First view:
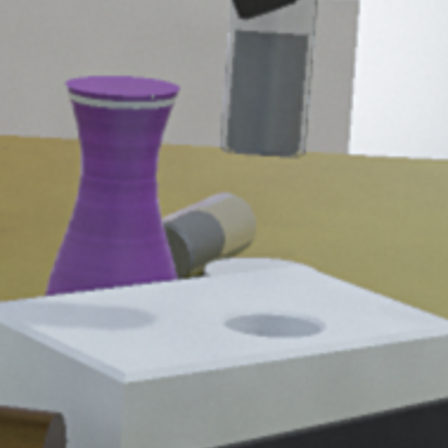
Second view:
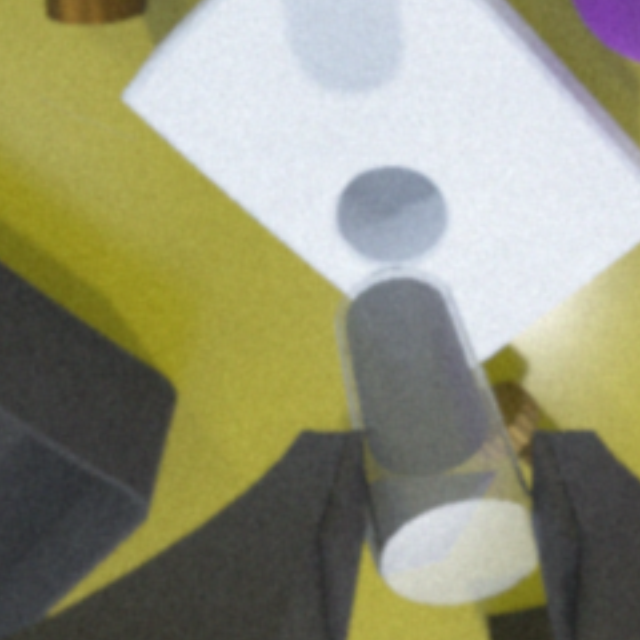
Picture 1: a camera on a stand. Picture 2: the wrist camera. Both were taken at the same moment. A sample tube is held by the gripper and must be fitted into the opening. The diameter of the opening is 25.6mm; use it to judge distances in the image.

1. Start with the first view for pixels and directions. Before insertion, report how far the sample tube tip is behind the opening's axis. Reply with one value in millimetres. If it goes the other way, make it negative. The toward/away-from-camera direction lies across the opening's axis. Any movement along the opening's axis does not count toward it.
1

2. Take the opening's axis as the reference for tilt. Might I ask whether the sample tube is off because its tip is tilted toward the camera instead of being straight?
Yes

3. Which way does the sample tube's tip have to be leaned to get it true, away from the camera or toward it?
Away

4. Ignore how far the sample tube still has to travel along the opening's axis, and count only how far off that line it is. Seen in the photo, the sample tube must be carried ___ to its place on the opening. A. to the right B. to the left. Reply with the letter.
A

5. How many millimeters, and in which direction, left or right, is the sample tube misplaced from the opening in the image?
6 mm, left

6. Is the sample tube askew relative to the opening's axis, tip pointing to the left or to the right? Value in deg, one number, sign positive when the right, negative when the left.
-1

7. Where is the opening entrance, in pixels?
(273, 323)

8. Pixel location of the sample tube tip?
(262, 153)

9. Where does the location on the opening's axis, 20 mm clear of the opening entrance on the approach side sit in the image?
(278, 248)

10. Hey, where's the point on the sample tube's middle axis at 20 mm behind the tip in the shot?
(268, 75)

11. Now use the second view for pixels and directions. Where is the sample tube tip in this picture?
(395, 315)

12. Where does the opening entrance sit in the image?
(391, 218)

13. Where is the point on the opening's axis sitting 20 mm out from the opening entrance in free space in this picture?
(392, 267)

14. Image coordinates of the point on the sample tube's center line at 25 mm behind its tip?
(421, 408)

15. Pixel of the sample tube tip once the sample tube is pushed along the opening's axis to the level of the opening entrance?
(393, 195)

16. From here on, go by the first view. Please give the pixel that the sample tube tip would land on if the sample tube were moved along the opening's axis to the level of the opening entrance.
(251, 320)
